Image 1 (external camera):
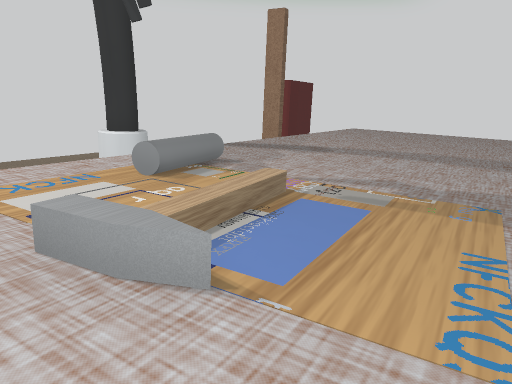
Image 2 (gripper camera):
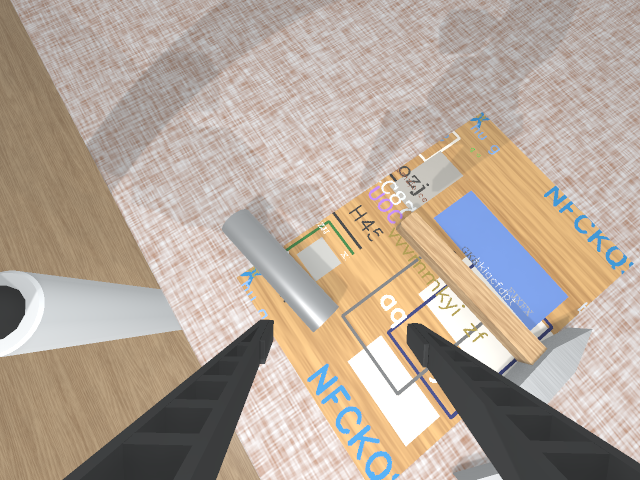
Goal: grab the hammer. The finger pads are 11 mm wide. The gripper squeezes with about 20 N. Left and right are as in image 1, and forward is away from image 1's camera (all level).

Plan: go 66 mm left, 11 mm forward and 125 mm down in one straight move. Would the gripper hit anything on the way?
No.
